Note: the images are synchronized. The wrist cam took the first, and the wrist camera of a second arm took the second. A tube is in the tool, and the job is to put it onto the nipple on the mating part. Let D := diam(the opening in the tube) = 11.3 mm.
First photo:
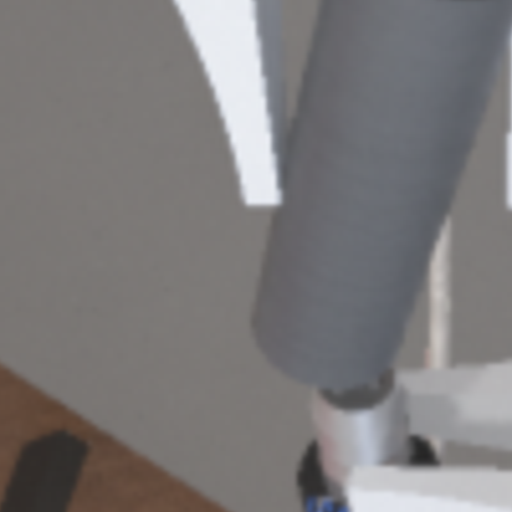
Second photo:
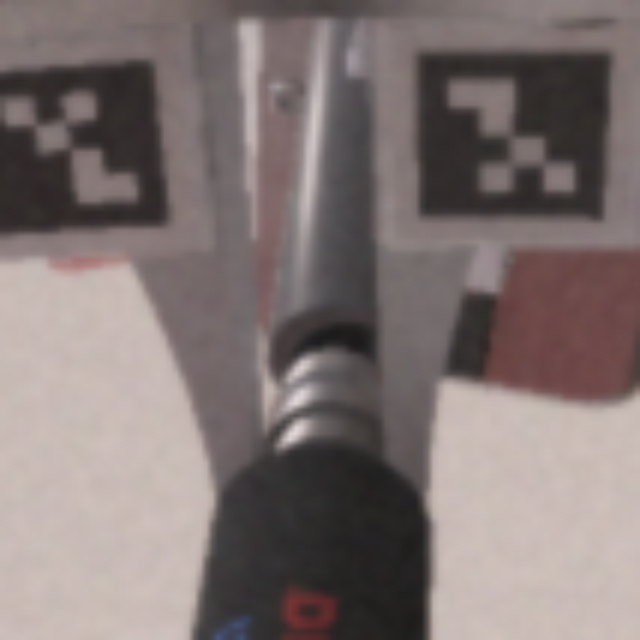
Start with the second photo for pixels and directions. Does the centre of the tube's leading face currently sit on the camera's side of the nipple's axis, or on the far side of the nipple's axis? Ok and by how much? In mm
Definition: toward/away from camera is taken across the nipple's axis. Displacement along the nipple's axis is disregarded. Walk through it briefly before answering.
The second photo: leading end at (352, 365), nipple at (336, 390)
The first photo: leading end at (327, 327), nipple at (356, 379)
Let g be the gap along the axis, d the offset away from the second photo's camera, and s the offset to the right in the second photo
s ≈ 1.2 mm
In the second photo it looks 2.5 mm out along the axis: 0.57 g - 0.82 d + 0.01 s = 2.5
In the first photo it looks -2.3 mm across the axis (right is positive): -0.99 d + 0.15 s = -2.3
Solving: g = 8.0 mm, d = 2.5 mm
Answer: far side, 2.5 mm
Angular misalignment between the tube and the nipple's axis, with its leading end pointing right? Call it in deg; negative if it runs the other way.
0
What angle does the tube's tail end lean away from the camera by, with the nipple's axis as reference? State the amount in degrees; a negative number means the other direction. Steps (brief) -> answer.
Leading end at (352, 365)
20 mm back along its center line: (368, 216)
If it were straight, that would be at (363, 255)
The difference has a component of 43.0 px towards the camera
At about 8.63 px/mm, that's 43.0 / 8.63 = 5.0 mm
Its tail end leans asin(5.0 / 20) = 14° that way, so its leading end points away from the camera
Answer: -14
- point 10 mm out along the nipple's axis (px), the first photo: (348, 324)
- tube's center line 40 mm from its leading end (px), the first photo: (406, 51)
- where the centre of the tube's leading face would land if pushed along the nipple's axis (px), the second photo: (348, 415)
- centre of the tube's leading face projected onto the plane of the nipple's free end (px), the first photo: (333, 371)
